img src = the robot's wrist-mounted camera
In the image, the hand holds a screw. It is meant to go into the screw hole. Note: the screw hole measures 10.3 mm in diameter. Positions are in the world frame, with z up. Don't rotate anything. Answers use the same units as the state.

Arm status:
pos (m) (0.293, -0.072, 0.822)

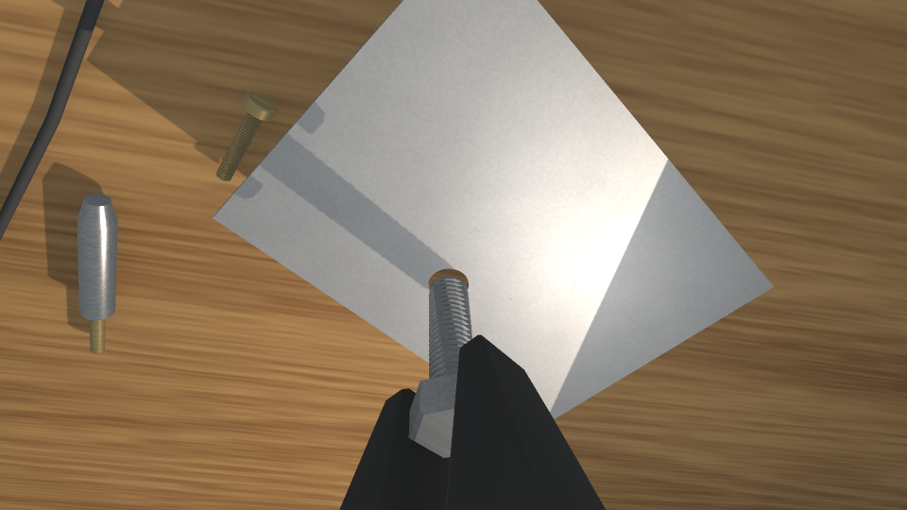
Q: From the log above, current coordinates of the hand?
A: (0.293, -0.072, 0.822)
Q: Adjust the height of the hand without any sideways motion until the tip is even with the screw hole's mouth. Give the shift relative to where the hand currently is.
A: (0.000, 0.000, -0.002)
